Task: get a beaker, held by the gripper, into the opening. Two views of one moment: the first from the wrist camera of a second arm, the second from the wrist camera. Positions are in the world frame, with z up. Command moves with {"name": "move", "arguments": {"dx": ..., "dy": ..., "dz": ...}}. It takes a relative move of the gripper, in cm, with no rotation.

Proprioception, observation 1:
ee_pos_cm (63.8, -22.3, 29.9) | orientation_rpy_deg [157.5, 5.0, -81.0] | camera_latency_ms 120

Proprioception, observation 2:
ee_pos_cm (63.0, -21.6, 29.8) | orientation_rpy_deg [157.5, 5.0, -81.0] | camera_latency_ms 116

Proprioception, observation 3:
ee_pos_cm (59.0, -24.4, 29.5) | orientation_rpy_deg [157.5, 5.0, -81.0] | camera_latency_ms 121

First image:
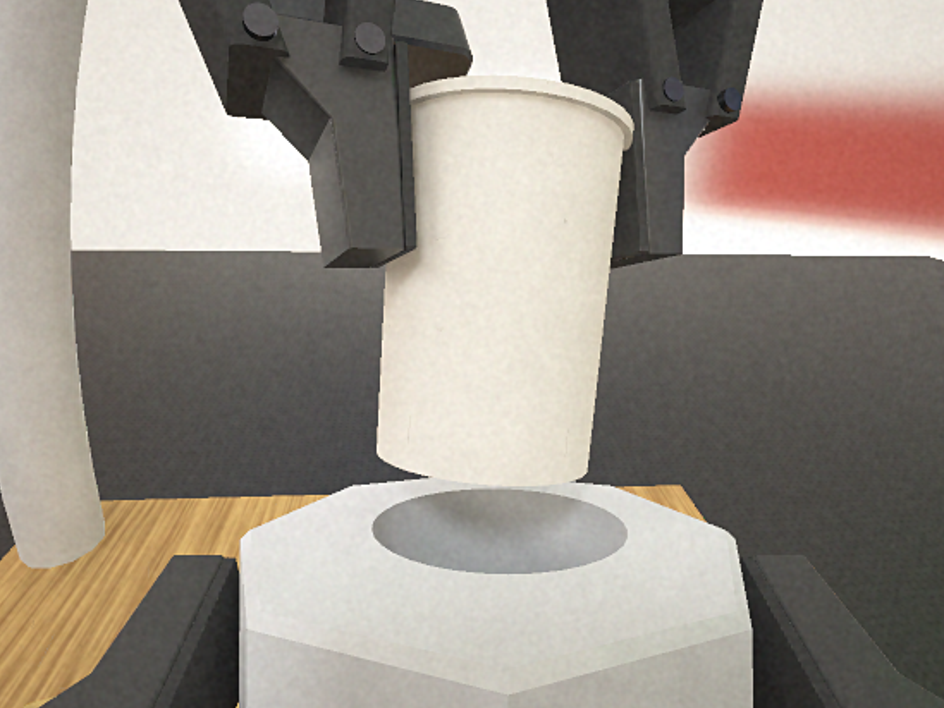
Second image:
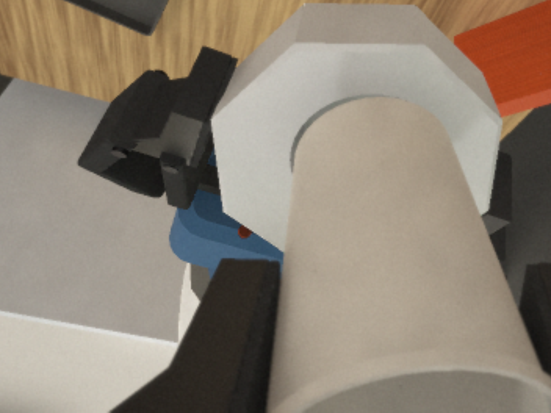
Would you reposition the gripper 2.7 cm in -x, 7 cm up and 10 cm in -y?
{"name": "move", "arguments": {"dx": -2.7, "dy": -10.0, "dz": 7.0}}

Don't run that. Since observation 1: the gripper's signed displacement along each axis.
(-4.8, -2.1, -0.4)
